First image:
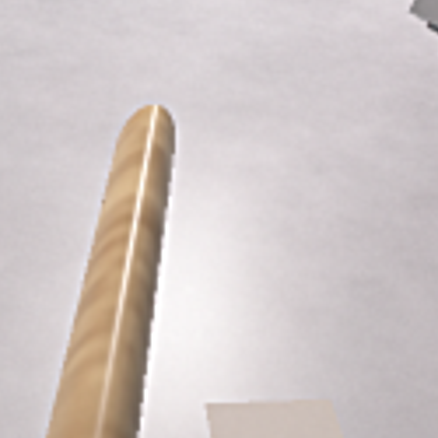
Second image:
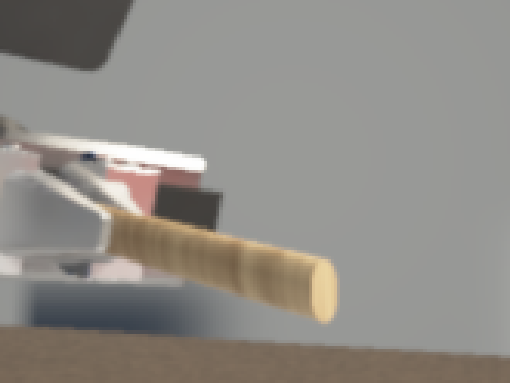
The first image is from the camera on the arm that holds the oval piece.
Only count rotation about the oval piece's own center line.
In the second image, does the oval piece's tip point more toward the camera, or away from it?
Toward
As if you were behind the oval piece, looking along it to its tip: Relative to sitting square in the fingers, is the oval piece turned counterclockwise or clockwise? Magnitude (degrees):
18° clockwise
